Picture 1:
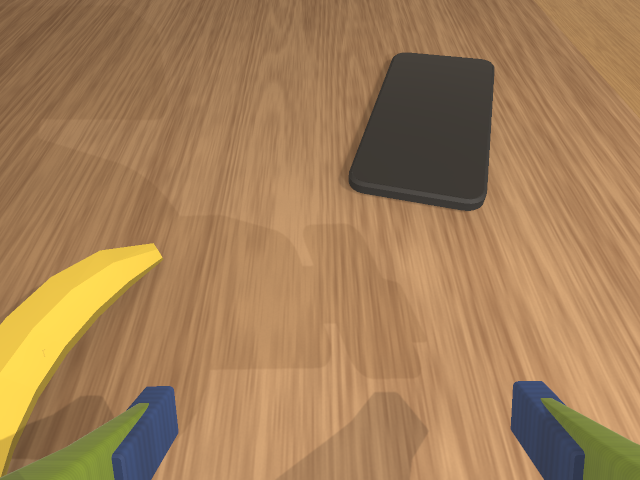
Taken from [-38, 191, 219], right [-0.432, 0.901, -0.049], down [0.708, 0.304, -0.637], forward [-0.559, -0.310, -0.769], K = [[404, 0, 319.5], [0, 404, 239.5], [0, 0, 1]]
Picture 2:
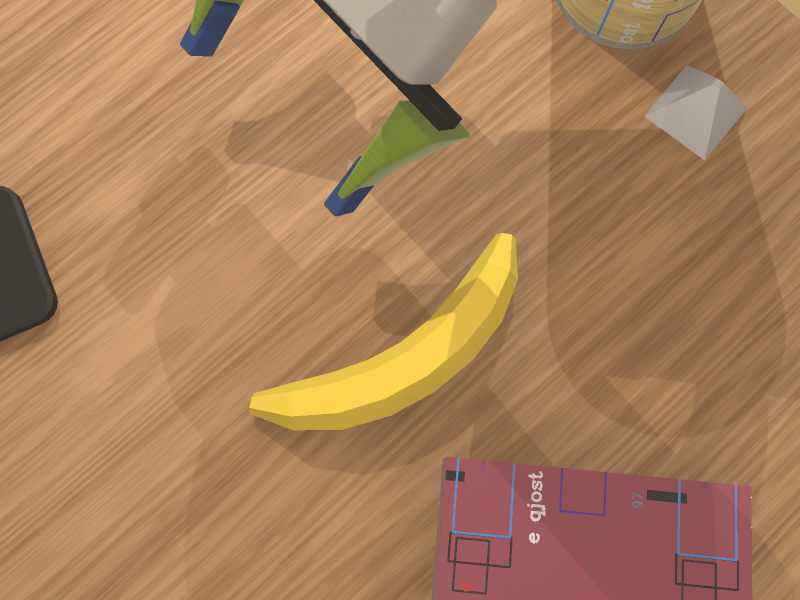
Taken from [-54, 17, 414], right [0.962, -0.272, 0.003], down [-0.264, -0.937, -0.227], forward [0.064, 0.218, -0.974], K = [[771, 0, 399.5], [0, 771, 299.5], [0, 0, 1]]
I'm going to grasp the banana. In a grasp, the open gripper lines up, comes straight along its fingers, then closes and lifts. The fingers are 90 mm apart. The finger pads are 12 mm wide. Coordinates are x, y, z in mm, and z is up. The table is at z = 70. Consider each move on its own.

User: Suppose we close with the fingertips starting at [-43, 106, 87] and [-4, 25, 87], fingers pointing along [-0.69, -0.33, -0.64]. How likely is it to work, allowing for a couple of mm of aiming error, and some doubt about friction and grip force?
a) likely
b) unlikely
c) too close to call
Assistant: c

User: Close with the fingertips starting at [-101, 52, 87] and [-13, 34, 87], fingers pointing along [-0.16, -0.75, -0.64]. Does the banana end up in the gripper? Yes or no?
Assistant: No
